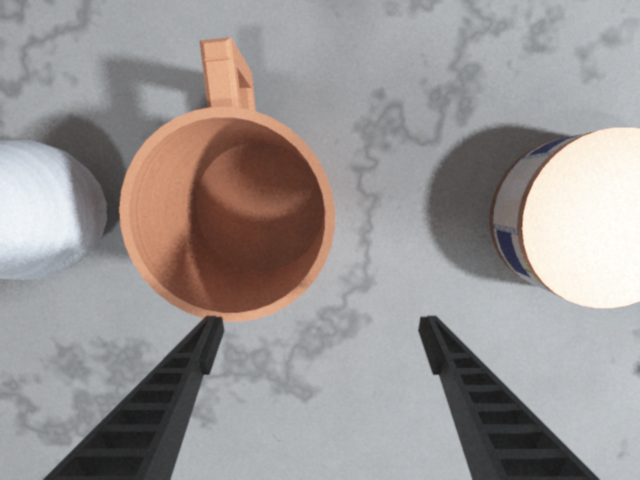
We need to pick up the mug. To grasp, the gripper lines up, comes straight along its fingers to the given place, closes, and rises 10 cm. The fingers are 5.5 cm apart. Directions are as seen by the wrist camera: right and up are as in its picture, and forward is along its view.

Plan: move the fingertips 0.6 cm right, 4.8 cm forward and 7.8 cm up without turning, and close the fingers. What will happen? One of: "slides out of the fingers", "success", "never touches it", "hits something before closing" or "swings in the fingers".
hits something before closing

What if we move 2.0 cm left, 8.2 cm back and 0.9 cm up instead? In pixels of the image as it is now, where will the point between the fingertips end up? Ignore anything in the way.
(4, 472)

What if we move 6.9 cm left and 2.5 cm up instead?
(75, 233)

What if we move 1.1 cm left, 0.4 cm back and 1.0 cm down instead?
(281, 361)

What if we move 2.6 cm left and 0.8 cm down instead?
(227, 352)

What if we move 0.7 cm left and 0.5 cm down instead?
(297, 342)

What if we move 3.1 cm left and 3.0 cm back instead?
(166, 357)
